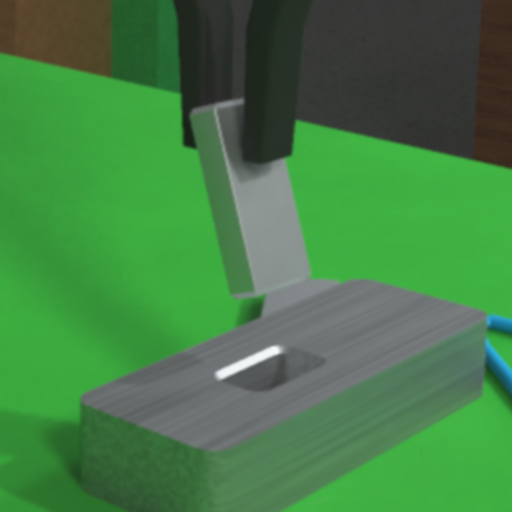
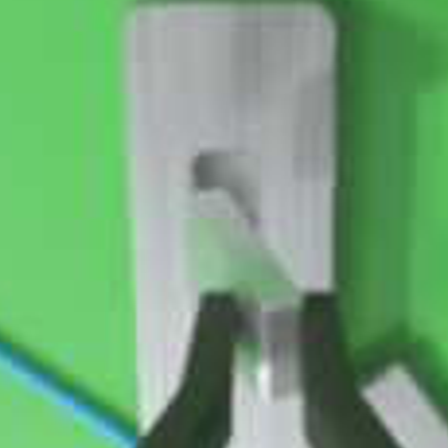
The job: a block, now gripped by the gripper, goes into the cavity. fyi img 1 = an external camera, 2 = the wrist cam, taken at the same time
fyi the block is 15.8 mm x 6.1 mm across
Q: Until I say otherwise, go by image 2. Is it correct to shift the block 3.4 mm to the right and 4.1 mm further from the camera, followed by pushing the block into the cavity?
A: No. Tilt the block's tail end 20° to the left, pivoting on its tip. Then make that move, and guide it straight in.
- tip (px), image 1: (272, 289)
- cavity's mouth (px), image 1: (270, 368)
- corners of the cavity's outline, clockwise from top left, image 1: (215, 376), (281, 346), (324, 360), (259, 391)
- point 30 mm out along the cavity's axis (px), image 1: (275, 208)
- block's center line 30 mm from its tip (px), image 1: (234, 121)
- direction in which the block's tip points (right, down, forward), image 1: [0.22, 0.97, -0.06]
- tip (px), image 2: (203, 234)
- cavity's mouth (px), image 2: (227, 211)
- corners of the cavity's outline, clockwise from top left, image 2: (194, 155), (256, 155), (258, 264), (198, 265)
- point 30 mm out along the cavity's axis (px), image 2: (222, 303)
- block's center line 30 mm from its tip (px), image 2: (273, 339)
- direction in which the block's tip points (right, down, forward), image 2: [-0.34, -0.45, 0.82]
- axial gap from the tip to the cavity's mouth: 16.9 mm
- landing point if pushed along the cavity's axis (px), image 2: (206, 186)
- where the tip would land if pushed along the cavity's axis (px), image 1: (269, 379)

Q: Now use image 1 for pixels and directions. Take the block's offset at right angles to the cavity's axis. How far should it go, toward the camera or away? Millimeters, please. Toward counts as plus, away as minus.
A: -5.3 mm

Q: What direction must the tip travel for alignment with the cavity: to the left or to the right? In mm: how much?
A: right, 0.1 mm

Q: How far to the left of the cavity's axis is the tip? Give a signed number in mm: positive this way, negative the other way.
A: 0.1
